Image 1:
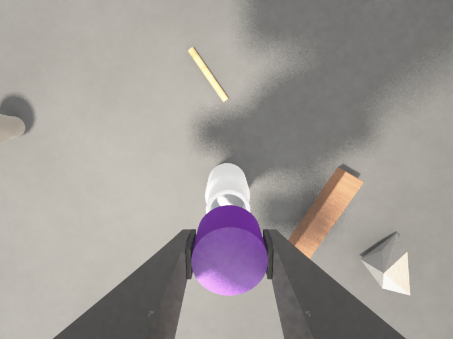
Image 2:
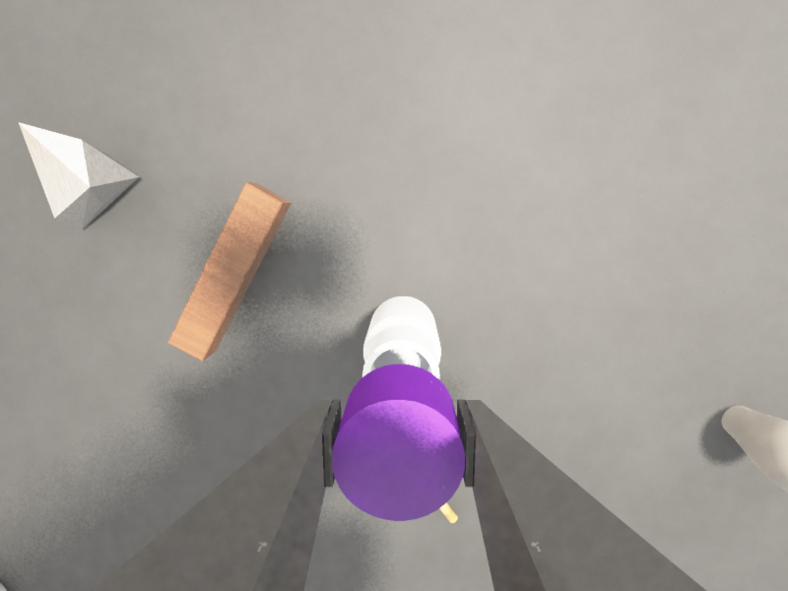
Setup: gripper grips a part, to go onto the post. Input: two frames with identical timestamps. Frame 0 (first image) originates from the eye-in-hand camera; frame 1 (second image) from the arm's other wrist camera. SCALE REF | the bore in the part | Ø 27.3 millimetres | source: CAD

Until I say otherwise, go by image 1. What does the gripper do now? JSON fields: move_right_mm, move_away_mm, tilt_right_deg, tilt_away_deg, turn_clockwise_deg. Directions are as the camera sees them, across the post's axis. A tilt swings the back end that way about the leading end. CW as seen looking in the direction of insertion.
{"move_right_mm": 0.1, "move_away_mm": -0.1, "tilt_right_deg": 0, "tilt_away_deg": 0, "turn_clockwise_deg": 0}
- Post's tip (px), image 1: (228, 211)
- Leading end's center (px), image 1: (228, 234)
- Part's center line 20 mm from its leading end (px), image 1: (229, 257)
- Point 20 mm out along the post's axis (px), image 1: (228, 226)
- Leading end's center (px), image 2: (399, 415)
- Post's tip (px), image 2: (401, 377)
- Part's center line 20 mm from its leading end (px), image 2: (398, 454)
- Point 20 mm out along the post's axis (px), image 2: (400, 403)
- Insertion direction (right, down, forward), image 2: [0.02, -0.19, 0.98]
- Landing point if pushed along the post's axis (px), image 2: (401, 377)
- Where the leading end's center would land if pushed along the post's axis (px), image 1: (228, 211)

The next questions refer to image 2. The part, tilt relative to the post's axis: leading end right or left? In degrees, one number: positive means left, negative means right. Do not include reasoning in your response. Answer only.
0
